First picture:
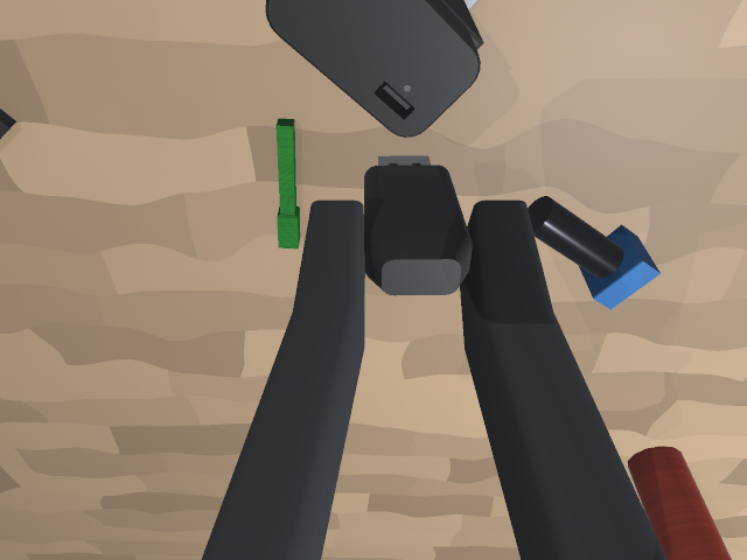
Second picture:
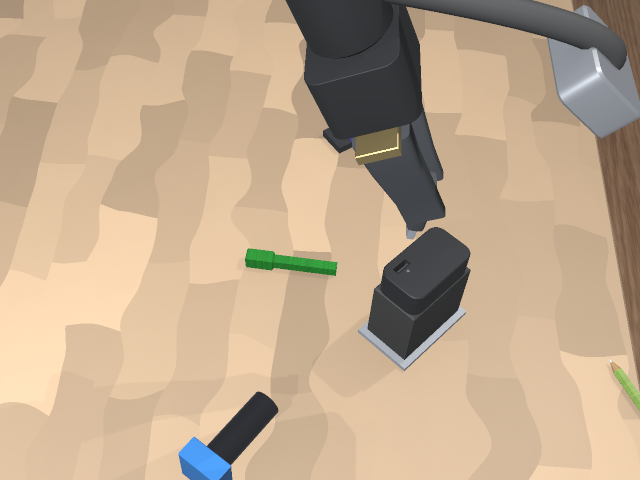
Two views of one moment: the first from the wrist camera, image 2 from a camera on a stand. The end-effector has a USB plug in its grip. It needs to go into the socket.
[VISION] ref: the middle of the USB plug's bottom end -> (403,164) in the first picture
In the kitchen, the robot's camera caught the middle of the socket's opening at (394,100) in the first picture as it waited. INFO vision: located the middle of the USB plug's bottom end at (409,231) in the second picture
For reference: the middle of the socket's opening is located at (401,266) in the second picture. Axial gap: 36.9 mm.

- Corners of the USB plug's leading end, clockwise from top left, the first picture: (377,155), (428,155), (427,173), (377,173)
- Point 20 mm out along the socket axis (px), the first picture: (396,132)
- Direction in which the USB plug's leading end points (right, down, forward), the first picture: [-0.02, -0.57, 0.82]
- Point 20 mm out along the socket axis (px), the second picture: (405,247)
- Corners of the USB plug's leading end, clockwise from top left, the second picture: (405,222), (413,223), (413,239), (406,238)
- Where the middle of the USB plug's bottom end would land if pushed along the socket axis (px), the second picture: (402,267)
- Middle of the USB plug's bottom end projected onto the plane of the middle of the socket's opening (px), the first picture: (397,100)
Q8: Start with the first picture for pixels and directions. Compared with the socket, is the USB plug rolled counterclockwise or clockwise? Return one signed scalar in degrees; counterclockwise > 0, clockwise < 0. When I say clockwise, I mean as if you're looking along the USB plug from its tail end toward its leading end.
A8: 41.9
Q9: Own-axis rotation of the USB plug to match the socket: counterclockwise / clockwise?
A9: Clockwise
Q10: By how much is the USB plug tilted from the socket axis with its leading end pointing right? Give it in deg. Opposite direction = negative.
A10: -1.6
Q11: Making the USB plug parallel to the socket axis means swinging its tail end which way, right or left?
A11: Left
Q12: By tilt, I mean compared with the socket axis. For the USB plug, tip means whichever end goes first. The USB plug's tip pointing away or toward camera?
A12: away
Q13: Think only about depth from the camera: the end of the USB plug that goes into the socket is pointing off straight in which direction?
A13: Away from the camera
